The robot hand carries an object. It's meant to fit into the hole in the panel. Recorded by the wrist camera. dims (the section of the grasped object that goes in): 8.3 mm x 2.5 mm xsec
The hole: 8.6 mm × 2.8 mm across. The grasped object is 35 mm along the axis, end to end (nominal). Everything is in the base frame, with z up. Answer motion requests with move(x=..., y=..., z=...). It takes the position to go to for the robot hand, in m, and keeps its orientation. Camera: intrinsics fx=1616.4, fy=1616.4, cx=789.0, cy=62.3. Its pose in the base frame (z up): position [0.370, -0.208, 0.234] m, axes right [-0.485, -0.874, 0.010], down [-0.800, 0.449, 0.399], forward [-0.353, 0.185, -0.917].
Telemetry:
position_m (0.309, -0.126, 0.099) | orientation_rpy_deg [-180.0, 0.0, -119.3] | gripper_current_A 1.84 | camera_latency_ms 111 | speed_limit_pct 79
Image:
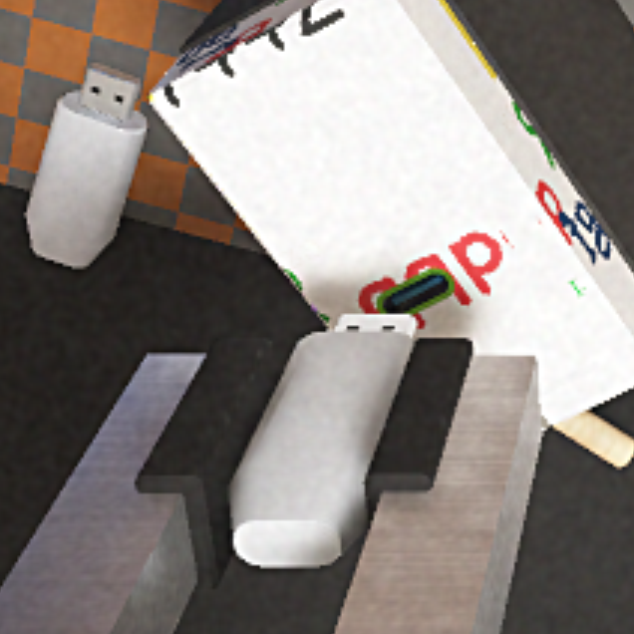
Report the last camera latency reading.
111 ms
